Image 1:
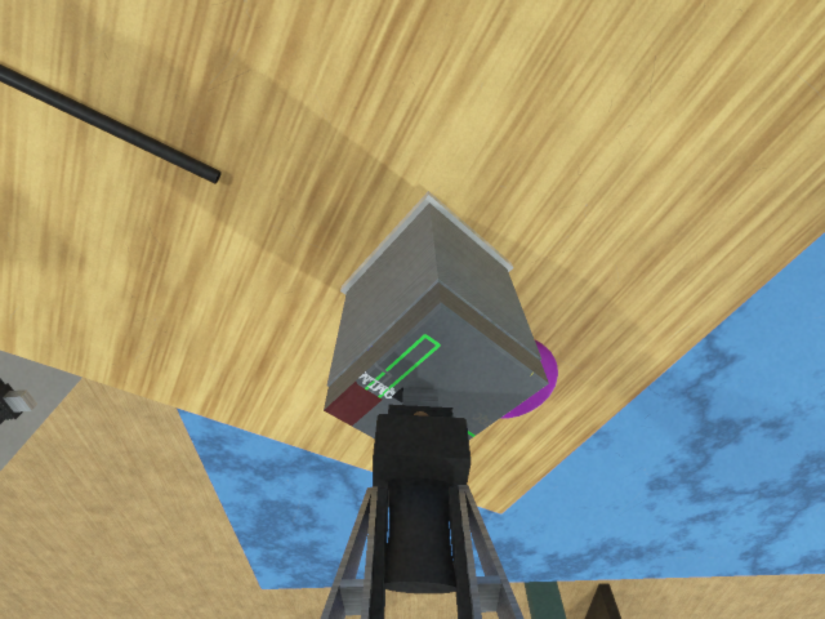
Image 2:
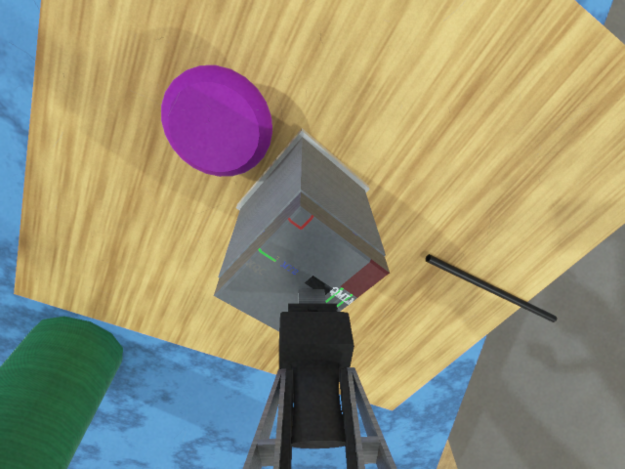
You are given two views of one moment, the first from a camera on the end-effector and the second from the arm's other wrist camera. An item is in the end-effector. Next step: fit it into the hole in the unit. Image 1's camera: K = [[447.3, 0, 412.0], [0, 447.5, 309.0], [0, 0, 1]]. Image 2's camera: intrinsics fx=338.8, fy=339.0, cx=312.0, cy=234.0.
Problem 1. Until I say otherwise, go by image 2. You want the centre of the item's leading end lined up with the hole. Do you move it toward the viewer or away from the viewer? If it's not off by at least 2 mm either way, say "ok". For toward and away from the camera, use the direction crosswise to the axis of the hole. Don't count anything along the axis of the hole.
toward
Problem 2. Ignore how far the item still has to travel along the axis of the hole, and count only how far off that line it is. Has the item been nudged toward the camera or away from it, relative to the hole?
Away from it
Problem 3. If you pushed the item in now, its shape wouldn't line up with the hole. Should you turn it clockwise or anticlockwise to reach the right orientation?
Turn it clockwise.
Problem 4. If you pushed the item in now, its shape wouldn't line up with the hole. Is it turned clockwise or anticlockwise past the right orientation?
It's turned anticlockwise past it.
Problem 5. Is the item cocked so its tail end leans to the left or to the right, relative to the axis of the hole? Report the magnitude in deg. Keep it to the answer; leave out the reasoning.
2° right
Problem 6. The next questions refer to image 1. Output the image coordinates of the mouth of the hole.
[410, 400]
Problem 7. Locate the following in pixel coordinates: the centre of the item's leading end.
[420, 394]
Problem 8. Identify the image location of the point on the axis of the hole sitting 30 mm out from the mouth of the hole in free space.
[410, 475]
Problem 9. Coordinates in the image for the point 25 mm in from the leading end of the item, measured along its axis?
[419, 453]
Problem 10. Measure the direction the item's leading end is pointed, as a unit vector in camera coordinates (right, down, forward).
[0.02, -0.54, 0.84]
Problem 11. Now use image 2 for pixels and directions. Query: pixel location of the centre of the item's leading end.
[311, 293]
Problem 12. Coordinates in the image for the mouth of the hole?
[318, 285]
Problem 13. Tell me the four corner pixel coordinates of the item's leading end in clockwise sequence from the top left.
[298, 289], [323, 289], [323, 297], [298, 297]
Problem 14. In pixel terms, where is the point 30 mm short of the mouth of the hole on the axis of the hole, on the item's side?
[321, 342]
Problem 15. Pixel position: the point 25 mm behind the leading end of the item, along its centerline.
[313, 340]
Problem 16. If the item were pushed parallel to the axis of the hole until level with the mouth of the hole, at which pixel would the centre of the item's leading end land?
[311, 292]
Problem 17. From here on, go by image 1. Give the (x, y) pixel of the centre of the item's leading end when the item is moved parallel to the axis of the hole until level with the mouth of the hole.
[420, 392]
